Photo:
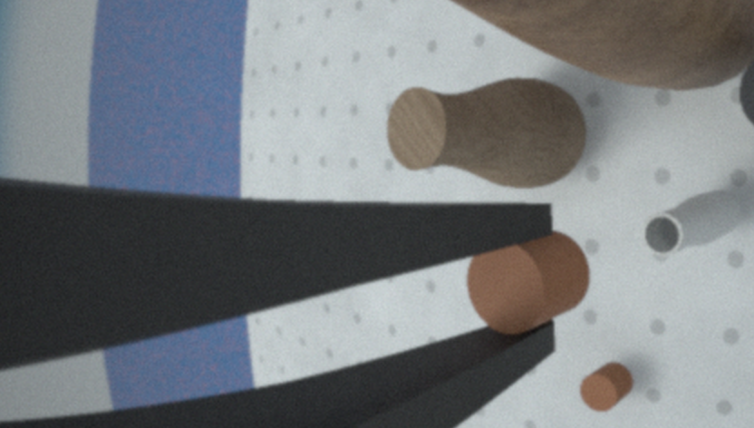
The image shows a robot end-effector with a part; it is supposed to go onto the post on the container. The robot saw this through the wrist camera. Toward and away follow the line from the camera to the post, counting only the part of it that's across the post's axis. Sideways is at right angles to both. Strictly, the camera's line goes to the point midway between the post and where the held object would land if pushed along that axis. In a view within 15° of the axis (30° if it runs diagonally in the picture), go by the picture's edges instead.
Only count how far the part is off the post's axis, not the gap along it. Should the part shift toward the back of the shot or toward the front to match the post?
Toward the front
